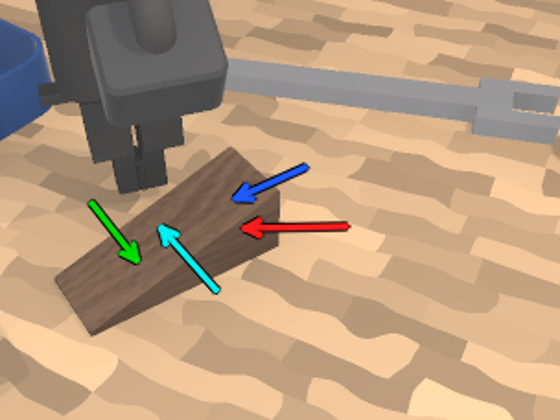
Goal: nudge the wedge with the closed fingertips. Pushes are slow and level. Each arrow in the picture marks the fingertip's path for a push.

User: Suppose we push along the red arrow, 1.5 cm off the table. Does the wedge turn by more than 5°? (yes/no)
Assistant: no
